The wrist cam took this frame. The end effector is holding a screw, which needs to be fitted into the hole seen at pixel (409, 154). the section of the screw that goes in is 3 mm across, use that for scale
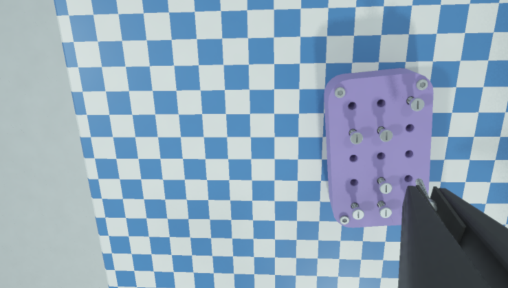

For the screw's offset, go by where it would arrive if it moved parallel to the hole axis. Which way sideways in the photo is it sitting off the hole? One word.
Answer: left

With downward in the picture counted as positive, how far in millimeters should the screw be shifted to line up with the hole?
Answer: -4.2 mm

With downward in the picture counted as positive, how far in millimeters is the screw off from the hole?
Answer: +4.2 mm

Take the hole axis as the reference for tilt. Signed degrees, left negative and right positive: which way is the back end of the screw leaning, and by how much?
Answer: -10.6°

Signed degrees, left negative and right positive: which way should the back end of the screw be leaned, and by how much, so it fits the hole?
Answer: +10.6°

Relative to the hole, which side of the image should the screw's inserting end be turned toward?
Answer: Left
